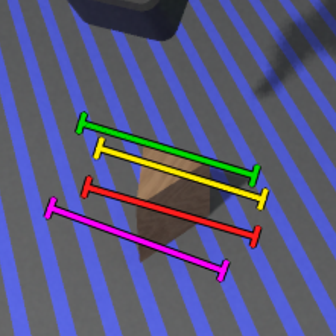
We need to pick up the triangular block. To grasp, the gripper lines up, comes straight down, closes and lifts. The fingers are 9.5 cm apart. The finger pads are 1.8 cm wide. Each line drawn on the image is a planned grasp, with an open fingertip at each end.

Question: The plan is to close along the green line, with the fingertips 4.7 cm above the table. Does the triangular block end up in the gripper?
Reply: No
